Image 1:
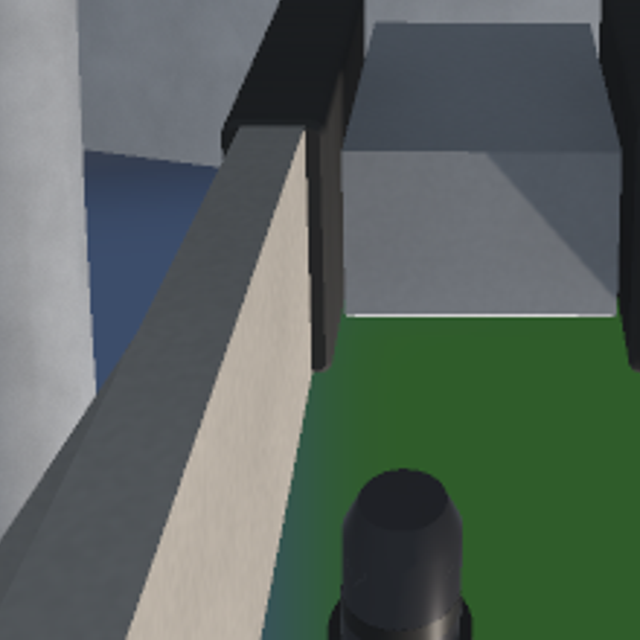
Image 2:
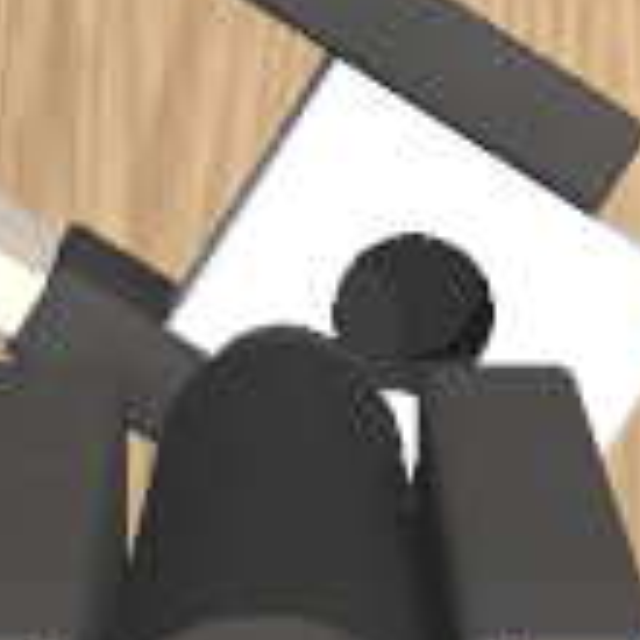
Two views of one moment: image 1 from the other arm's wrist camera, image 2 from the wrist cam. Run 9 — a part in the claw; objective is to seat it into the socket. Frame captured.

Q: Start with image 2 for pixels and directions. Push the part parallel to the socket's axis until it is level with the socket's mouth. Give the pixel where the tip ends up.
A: (284, 335)
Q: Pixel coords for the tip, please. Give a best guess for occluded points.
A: (284, 404)
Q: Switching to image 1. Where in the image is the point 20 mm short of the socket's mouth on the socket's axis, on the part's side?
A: (470, 410)
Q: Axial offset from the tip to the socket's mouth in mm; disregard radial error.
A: 24.6 mm
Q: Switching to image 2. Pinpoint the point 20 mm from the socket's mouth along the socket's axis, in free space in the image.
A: (428, 366)
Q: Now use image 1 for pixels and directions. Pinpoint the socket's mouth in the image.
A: (470, 235)
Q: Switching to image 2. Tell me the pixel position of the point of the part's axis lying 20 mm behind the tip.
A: (279, 483)
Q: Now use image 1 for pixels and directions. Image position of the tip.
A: (402, 499)
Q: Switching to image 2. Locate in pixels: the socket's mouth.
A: (413, 314)
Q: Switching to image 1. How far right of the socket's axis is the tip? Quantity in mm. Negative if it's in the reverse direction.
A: -6.9
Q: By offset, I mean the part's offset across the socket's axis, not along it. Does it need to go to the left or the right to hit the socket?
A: right
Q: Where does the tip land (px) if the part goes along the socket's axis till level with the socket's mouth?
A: (400, 273)
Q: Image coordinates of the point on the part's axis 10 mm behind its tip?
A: (401, 585)
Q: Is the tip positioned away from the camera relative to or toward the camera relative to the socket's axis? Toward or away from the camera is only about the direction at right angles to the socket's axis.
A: Toward
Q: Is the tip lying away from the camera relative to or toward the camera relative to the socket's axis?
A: Toward
